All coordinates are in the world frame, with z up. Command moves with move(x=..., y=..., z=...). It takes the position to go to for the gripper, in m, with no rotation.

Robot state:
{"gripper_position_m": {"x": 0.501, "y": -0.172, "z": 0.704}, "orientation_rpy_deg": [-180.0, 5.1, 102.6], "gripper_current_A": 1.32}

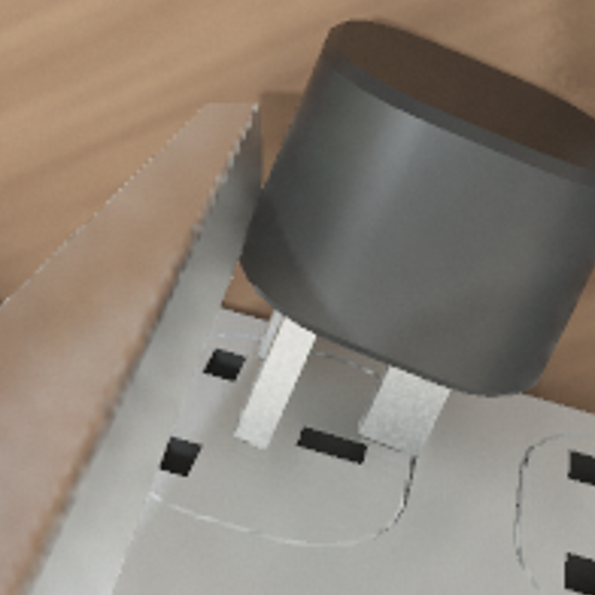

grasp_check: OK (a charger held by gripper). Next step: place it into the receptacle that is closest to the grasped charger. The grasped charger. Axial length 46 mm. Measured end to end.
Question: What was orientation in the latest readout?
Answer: [-180.0, 5.1, 102.6]
